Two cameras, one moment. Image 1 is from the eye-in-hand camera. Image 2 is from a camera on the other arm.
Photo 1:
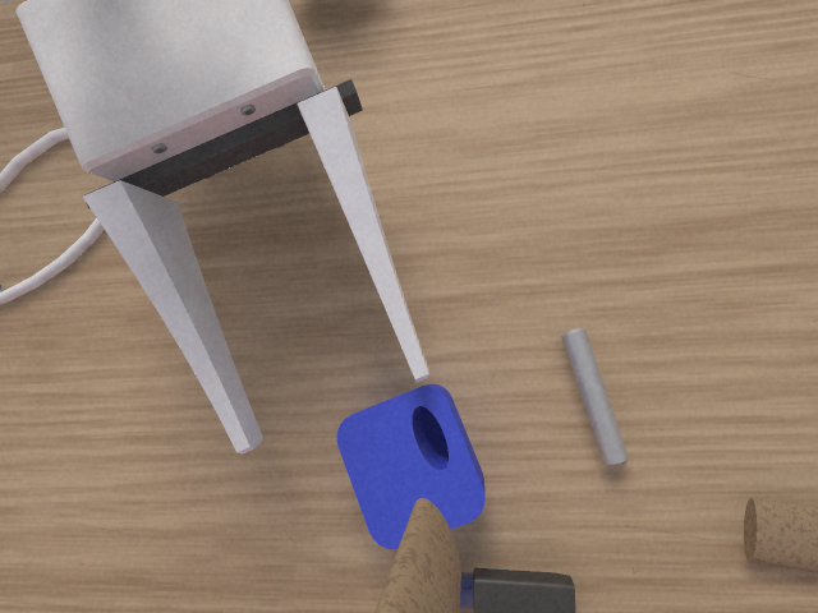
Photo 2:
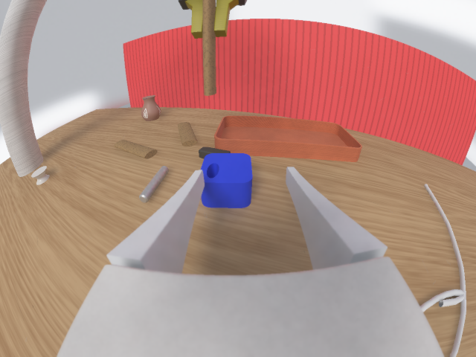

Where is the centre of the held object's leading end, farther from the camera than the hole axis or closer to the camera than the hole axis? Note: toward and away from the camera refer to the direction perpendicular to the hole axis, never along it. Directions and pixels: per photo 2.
farther
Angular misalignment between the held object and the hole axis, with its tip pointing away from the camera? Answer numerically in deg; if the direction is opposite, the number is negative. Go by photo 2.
-2.1
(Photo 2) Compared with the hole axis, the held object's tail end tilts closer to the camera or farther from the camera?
farther
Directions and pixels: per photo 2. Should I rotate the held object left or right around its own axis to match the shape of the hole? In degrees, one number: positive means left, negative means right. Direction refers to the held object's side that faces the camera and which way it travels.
-2.1
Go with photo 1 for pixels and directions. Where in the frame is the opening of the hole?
(430, 437)
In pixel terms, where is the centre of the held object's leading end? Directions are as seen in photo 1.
(436, 545)
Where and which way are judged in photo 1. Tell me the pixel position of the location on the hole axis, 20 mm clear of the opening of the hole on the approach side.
(424, 446)
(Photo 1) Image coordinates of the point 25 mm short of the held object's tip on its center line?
(427, 593)
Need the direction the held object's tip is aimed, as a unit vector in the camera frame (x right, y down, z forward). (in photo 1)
[0.13, 0.08, 0.99]
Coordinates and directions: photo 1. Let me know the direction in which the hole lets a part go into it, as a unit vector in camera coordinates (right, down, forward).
[0.14, 0.11, 0.98]
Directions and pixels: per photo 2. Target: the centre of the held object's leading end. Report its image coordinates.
(210, 93)
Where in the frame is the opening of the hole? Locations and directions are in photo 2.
(212, 170)
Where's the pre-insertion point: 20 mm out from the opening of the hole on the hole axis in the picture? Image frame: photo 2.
(211, 150)
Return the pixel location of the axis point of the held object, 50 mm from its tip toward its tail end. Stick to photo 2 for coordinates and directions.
(209, 37)
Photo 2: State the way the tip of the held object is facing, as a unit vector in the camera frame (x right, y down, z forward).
[-0.01, 0.84, 0.54]
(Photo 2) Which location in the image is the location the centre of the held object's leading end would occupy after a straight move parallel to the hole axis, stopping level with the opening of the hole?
(214, 160)
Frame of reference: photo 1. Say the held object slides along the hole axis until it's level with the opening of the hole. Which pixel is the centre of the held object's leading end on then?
(451, 483)
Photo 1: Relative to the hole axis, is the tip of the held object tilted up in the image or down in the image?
up
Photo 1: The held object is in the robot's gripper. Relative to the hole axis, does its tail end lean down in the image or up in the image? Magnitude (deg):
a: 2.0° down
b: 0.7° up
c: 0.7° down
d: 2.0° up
a
